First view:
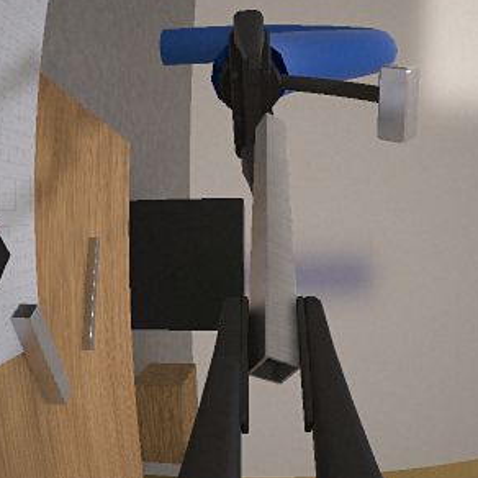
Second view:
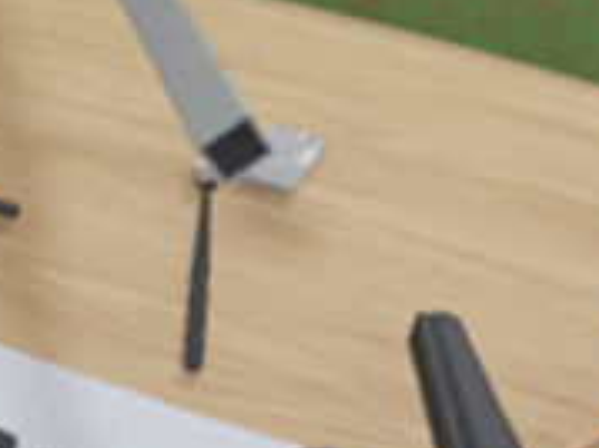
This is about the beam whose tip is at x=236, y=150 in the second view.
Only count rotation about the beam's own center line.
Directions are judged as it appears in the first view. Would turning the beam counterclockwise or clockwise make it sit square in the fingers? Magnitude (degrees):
counterclockwise, 30°
